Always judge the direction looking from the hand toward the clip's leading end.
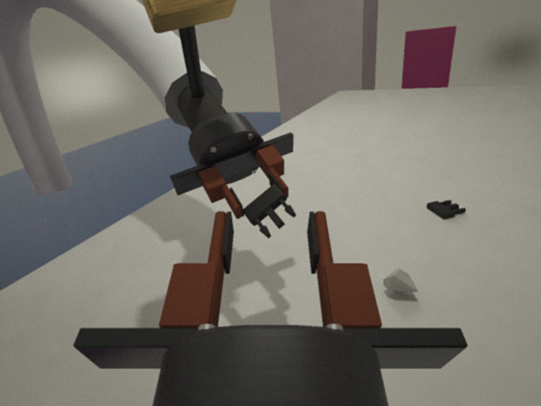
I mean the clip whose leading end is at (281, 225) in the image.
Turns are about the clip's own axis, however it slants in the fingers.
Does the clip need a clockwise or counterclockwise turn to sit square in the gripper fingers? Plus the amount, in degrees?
counterclockwise, 22 deg
